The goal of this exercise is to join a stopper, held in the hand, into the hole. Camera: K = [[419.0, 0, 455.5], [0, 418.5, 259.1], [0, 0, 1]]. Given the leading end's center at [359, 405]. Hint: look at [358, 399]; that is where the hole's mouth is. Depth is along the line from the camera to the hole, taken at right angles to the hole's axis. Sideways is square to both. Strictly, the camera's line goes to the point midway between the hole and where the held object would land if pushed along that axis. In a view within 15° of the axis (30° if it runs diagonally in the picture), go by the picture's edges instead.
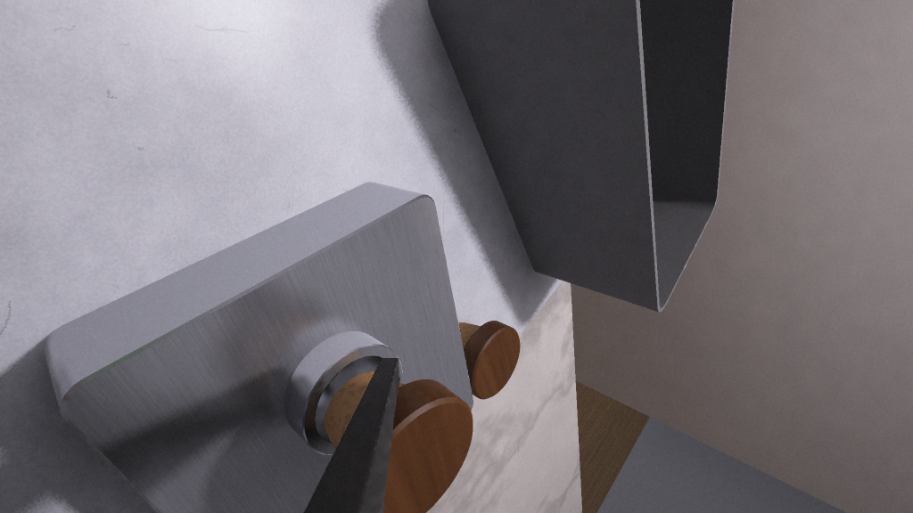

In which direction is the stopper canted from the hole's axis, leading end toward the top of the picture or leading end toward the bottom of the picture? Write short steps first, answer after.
Leading end at [359, 405]
20 mm back along its center line: [399, 446]
If it were straight, that would be at [402, 441]
The difference has a component of 5.9 px toward the bottom of the picture
At about 4.0 px/mm, that's 5.9 / 4.0 = 1.5 mm
Its tail end leans asin(1.5 / 20) = 4° that way, so its leading end points toward the top of the picture
=> Up
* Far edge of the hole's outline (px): [380, 417]
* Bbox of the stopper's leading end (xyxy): [324, 371, 390, 440]
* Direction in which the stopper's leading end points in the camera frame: [-0.69, -0.32, 0.65]
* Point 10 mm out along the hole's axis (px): [378, 415]
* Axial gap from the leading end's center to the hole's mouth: 3.0 mm
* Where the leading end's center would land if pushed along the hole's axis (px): [353, 401]
